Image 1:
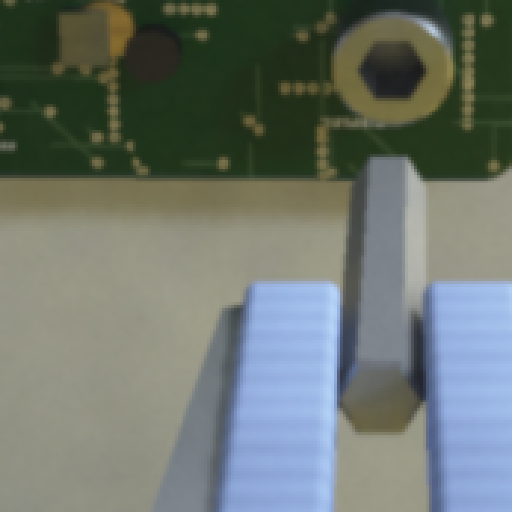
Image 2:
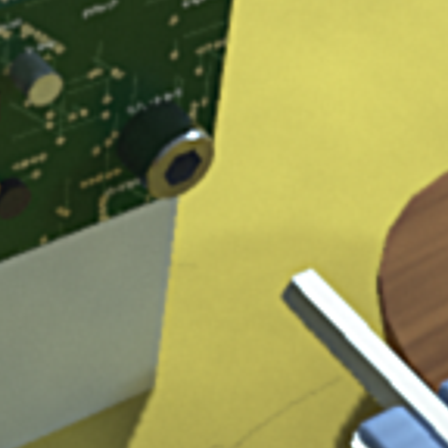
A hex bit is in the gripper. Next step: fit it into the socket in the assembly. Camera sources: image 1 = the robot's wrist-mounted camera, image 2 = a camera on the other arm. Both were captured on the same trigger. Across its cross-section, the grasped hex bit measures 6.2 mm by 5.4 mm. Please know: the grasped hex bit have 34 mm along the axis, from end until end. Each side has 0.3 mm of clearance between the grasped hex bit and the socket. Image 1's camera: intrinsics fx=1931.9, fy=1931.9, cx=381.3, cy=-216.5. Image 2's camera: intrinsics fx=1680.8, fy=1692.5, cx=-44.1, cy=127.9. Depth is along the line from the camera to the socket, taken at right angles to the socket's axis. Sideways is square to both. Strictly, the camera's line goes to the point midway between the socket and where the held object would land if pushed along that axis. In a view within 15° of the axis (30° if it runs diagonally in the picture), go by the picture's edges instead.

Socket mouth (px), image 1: (392, 70)
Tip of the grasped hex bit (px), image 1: (388, 184)
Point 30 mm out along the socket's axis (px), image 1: (387, 202)
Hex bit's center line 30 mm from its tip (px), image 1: (381, 366)
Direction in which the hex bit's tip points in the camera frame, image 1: [0.02, -0.21, 0.98]
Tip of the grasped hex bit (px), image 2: (297, 286)
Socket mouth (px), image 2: (182, 167)
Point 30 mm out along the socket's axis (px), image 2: (312, 303)
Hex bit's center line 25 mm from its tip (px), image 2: (422, 417)
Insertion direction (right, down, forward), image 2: [-0.48, -0.58, 0.66]
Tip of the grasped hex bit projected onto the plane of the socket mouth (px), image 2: (183, 167)
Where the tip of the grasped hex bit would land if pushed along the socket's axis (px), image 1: (392, 69)

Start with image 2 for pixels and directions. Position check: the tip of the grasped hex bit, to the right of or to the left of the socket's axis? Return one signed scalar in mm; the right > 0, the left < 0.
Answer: 0.1

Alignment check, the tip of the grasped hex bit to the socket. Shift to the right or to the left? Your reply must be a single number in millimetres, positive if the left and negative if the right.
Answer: 0.1
